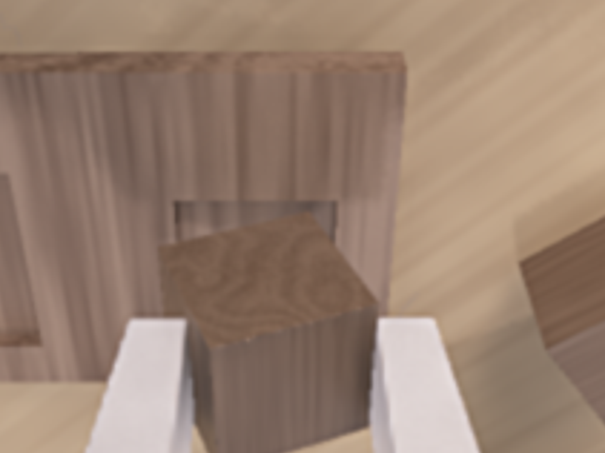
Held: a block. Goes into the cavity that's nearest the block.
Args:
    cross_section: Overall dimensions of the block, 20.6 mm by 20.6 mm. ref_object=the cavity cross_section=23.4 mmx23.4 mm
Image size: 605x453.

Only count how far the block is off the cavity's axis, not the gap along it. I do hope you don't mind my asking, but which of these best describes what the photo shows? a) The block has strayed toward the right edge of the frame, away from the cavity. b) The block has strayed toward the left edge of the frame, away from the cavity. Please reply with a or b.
b
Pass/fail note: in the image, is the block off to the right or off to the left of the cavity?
Off to the left
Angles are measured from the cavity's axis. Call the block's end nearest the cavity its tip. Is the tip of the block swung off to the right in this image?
No.
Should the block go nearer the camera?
No
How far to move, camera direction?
7.2 mm away from the camera.
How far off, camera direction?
7.2 mm too close to the camera.
